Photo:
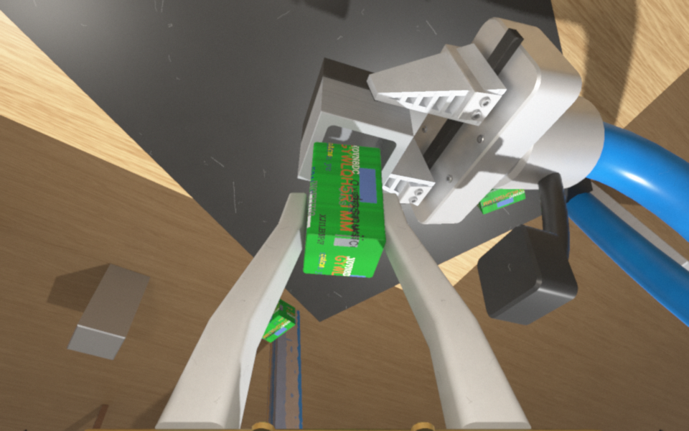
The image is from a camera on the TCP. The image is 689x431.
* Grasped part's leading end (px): [343, 167]
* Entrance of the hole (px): [352, 159]
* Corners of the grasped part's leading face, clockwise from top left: [313, 141], [380, 147], [368, 190], [309, 185]
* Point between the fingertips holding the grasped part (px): [343, 205]
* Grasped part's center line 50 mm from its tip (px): [342, 251]
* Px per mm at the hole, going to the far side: 1.4
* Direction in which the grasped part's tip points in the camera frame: [0.01, -0.80, 0.60]
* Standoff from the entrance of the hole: 3.2 mm
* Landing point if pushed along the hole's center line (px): [343, 163]
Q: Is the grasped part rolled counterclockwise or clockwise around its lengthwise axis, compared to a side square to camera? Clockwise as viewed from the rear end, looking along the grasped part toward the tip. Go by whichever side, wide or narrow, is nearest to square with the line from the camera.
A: Clockwise
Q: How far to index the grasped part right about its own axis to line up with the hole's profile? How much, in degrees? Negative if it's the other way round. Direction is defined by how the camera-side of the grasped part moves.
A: +11
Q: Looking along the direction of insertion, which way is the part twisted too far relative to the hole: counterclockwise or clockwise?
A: counterclockwise
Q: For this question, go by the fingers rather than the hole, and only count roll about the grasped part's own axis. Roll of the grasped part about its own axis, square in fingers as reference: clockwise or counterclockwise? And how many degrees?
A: Clockwise, 7 degrees
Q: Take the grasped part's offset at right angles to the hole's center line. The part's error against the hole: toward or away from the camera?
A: Away
